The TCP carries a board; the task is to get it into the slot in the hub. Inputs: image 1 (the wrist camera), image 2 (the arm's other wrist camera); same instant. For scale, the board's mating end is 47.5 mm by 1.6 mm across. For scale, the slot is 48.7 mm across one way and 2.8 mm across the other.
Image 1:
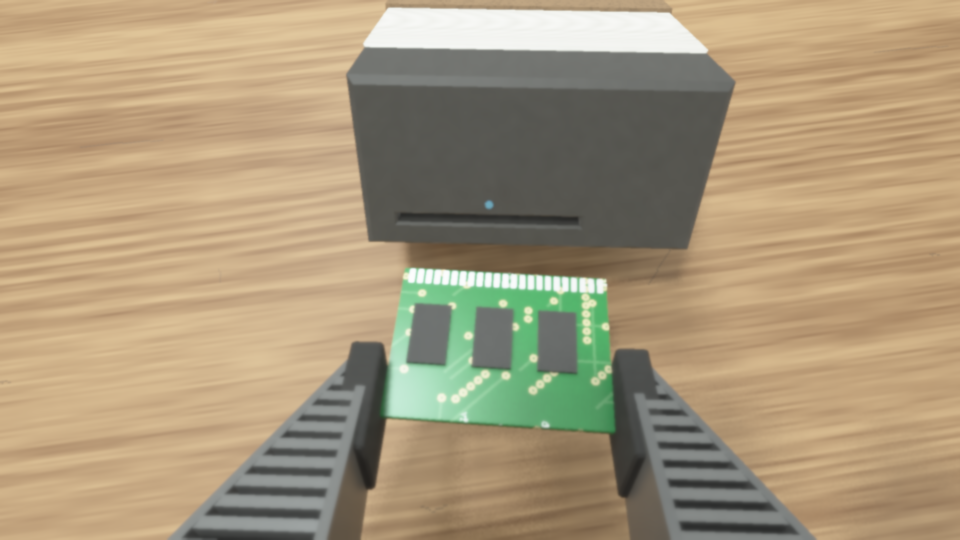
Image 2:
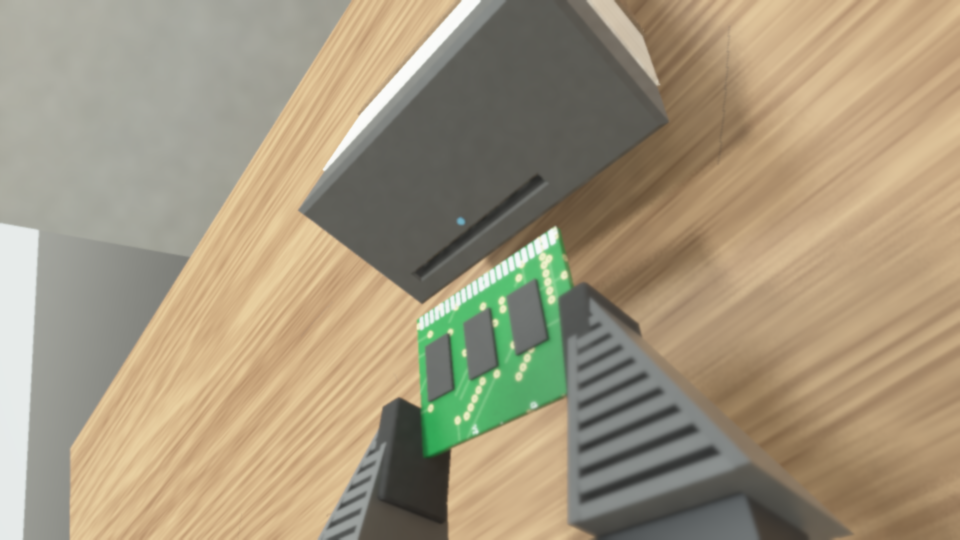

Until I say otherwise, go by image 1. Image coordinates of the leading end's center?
(504, 274)
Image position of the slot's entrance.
(488, 220)
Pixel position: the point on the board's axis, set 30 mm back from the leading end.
(497, 396)
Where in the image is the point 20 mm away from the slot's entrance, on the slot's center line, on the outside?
(487, 265)
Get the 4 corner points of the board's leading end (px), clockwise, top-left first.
(407, 267), (604, 278), (602, 282), (407, 270)
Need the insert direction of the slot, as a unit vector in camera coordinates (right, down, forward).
[0.03, -0.60, 0.80]
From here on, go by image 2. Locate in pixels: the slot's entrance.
(474, 232)
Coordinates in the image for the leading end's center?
(481, 278)
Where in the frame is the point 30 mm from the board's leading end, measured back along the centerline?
(497, 396)
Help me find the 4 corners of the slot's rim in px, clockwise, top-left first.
(413, 273), (537, 175), (545, 182), (421, 279)
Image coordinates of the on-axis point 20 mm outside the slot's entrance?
(463, 279)
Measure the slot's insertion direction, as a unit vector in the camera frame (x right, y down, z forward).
[0.12, -0.63, 0.77]
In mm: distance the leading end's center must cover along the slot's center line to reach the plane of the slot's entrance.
20.7 mm
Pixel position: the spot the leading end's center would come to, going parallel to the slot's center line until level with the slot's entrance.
(490, 228)
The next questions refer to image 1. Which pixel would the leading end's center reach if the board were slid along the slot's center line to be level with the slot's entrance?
(504, 227)
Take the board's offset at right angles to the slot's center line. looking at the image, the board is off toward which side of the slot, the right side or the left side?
the right side
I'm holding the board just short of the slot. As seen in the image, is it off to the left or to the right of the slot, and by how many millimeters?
To the right, 4.1 mm
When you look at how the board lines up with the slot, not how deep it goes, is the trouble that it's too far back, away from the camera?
Yes
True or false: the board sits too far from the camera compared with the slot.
True
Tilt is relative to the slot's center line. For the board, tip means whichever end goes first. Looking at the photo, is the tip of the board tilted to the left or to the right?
To the right.
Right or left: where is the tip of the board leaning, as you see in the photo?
right
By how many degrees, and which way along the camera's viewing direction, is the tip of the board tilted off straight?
20° toward the camera
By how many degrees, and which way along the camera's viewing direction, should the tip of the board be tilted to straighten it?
20° away from the camera
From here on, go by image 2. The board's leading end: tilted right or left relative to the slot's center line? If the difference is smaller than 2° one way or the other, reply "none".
left
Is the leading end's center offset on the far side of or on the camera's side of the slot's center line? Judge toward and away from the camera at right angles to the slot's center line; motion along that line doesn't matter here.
camera's side
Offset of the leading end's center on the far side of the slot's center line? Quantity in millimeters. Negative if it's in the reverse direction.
-2.2
